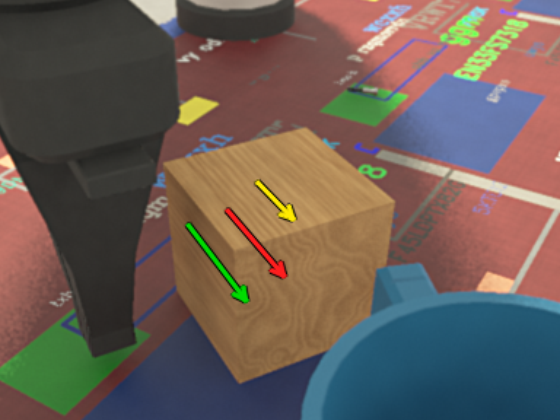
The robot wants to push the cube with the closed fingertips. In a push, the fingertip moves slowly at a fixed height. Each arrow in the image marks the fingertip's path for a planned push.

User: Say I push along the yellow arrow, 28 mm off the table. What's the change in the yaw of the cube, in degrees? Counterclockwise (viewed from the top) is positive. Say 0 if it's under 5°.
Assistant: -15
